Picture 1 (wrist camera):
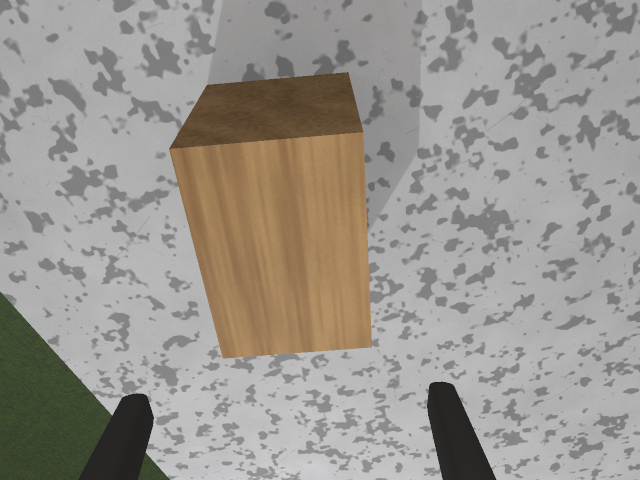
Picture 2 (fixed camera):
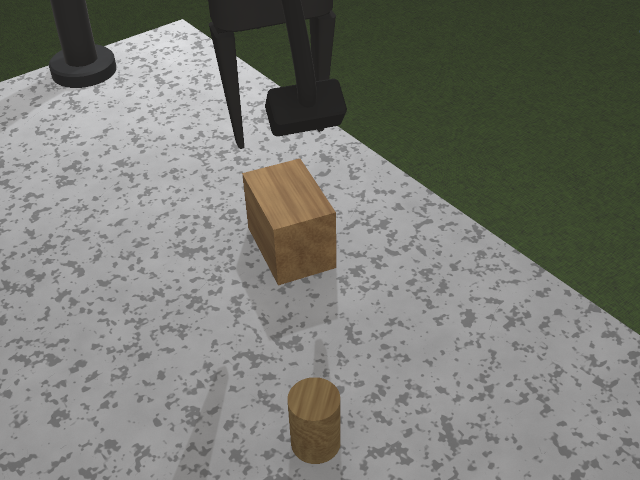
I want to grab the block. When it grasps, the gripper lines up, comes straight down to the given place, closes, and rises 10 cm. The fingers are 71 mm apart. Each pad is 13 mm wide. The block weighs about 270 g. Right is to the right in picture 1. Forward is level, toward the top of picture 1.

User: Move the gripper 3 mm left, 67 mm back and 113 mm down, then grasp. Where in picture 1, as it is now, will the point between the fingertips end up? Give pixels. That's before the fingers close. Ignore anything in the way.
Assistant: [295, 313]

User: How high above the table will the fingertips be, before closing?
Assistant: 31 mm

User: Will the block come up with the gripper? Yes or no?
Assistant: No

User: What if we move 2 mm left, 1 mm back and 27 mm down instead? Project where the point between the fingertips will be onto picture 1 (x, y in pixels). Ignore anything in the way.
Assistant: [285, 331]

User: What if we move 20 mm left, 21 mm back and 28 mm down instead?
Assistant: [230, 375]
